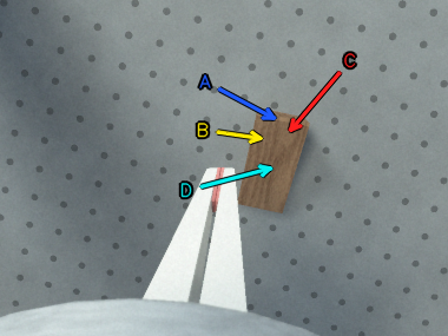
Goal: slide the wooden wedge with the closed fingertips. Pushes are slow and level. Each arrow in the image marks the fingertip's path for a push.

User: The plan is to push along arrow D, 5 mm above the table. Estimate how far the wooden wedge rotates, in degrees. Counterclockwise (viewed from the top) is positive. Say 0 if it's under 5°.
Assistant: 34
